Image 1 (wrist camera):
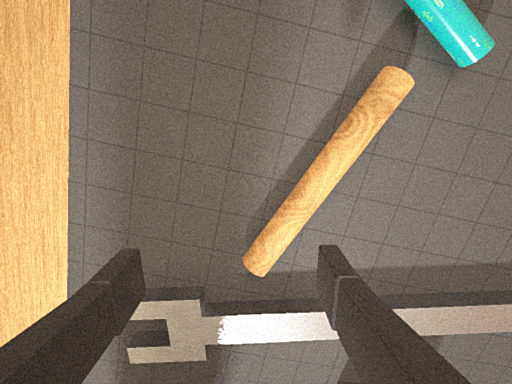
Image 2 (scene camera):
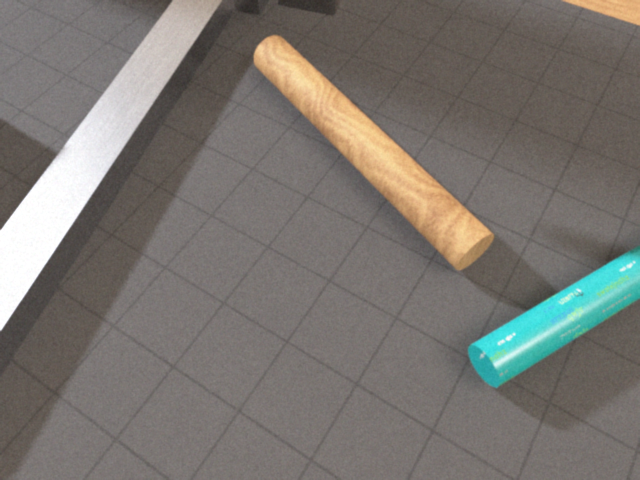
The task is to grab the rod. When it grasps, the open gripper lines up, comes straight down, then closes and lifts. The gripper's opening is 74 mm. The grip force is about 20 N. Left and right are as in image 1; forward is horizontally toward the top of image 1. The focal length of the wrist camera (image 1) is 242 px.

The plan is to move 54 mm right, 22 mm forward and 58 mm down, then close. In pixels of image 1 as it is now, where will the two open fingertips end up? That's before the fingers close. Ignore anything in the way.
[264, 186] and [379, 184]

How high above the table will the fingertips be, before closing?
5 mm

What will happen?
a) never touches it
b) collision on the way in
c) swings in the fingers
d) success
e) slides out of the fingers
d
